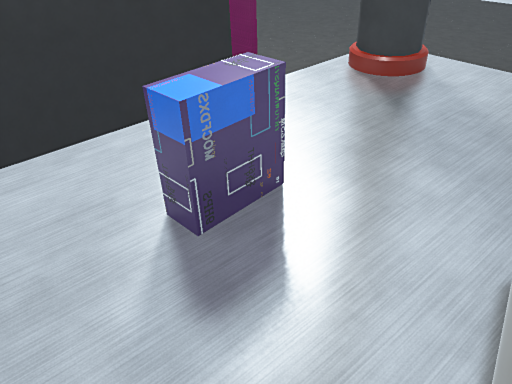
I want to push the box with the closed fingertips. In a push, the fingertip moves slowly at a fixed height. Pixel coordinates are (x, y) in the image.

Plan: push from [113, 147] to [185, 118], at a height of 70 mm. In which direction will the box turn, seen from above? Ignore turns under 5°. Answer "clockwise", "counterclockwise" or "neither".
neither
